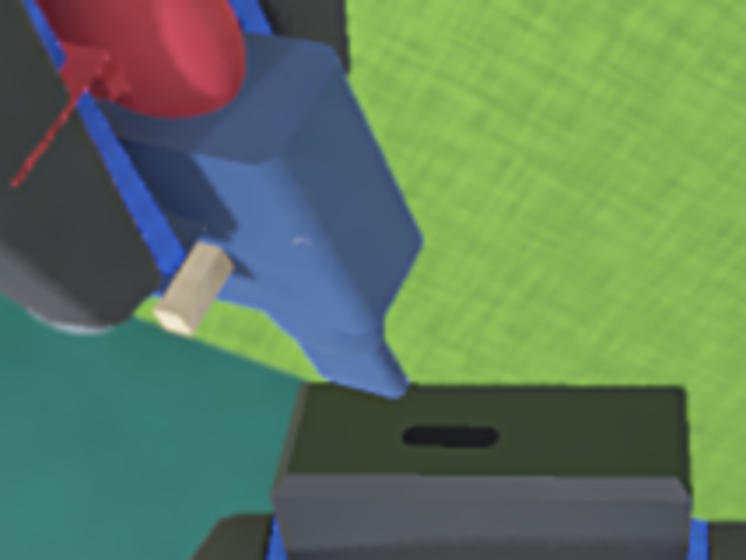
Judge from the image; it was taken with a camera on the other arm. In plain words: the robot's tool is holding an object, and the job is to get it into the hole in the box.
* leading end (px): [364, 377]
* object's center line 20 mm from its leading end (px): [267, 227]
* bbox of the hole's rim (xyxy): [401, 425, 499, 447]
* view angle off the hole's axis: 45.0°
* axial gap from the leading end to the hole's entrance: 10.9 mm
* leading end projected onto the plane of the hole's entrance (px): [380, 467]
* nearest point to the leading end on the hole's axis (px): [440, 346]
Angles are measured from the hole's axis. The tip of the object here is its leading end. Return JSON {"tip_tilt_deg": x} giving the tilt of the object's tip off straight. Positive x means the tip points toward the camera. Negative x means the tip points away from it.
{"tip_tilt_deg": -13.2}
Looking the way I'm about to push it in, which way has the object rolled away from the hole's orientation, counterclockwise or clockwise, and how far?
Clockwise, 22.1°.
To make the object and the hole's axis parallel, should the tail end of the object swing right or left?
right
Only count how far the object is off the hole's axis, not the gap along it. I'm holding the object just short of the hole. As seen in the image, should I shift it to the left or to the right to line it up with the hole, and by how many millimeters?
To the right, 6.6 mm
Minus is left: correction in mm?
6.6 mm
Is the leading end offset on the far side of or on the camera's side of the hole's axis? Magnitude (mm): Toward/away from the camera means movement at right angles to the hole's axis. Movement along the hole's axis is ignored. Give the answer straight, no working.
camera's side, 2.7 mm
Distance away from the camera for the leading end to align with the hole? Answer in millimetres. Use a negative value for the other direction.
2.7
